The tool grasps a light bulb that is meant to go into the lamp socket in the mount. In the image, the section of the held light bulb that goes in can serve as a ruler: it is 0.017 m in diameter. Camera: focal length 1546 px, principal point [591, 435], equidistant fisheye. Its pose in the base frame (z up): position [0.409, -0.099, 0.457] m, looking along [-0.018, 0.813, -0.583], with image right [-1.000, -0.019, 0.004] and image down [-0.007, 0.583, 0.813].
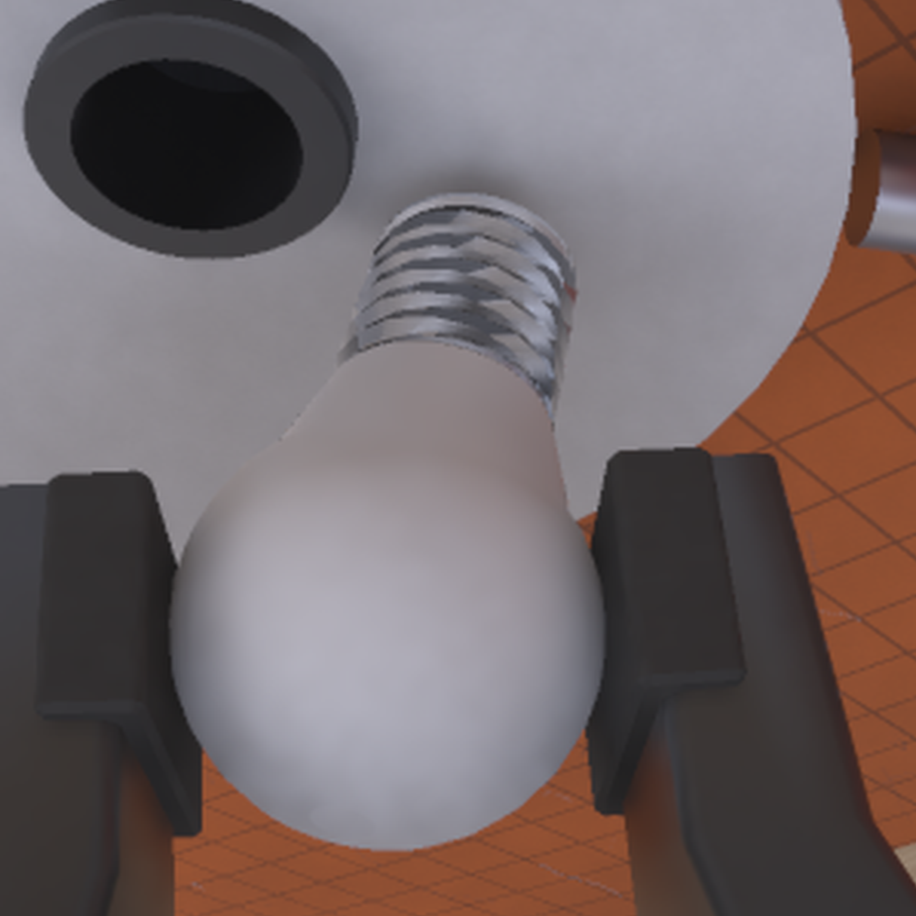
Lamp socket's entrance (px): [185, 149]
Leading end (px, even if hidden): [476, 267]
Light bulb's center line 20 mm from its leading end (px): [429, 455]
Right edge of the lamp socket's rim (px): [302, 164]
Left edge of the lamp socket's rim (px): [69, 134]
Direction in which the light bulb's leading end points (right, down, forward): [0.12, -0.74, 0.66]
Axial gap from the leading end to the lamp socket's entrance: 2.5 mm
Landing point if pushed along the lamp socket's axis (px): [478, 245]
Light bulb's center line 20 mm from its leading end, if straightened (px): [465, 474]
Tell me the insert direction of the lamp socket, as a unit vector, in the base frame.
[0.00, 0.00, -1.00]
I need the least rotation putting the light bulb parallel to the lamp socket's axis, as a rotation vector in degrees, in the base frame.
[-6, -7, 0]
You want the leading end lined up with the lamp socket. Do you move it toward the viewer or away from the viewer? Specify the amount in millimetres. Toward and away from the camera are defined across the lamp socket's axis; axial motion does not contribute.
6.3 mm toward
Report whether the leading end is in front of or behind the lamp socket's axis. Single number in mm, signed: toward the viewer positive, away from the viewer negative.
-6.3
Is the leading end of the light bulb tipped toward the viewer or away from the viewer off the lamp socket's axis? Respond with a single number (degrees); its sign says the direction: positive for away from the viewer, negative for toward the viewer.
4
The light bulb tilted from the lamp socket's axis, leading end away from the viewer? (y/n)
Yes
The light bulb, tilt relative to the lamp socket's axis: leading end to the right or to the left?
Right
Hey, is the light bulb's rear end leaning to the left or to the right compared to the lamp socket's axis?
Left
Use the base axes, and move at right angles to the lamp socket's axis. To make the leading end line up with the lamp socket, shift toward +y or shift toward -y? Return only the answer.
-y
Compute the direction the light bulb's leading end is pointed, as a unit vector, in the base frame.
[-0.12, 0.10, -0.99]
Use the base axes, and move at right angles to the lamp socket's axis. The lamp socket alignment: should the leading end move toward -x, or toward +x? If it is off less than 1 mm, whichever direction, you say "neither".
+x
